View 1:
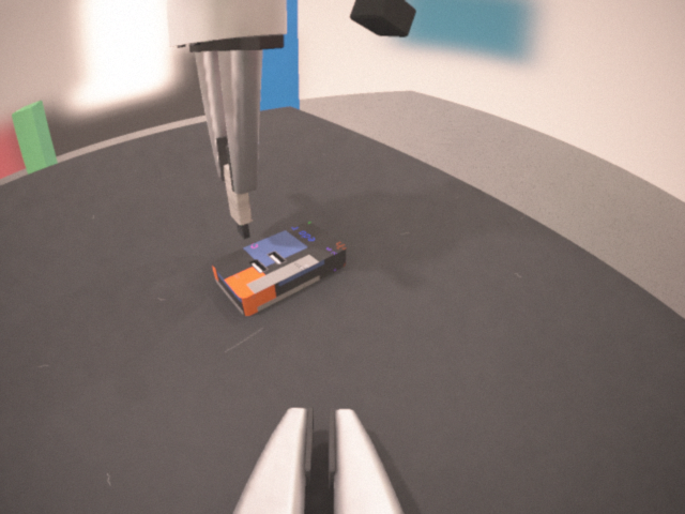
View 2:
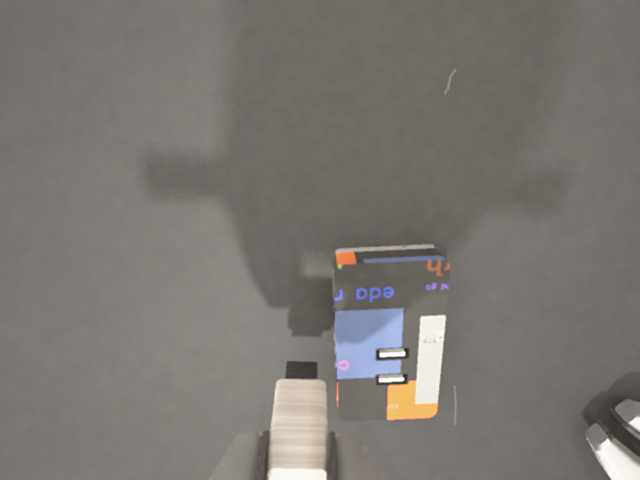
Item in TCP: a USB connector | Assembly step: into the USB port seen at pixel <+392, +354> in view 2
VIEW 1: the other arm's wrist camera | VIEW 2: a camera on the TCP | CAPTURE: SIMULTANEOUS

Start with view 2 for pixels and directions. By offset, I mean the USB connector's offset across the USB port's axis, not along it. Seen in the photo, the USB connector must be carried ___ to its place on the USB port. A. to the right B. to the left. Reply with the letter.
A

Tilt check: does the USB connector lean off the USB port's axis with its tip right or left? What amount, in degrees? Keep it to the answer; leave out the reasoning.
0°

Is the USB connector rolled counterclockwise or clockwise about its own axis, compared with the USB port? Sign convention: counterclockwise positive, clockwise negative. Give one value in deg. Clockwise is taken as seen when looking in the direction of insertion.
-5
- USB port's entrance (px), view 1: [276, 257]
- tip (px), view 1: [243, 234]
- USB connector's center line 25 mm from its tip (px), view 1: [238, 200]
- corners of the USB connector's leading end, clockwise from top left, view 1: [237, 231], [243, 229], [250, 237], [244, 239]
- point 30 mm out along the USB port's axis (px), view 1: [271, 212]
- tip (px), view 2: [302, 365]
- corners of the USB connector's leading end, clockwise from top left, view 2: [286, 360], [317, 361], [317, 370], [286, 369]
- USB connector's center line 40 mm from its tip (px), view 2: [298, 457]
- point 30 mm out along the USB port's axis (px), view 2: [410, 415]
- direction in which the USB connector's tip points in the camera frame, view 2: [-0.01, -0.39, 0.92]
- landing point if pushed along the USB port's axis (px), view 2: [302, 365]
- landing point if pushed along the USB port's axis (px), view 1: [243, 234]
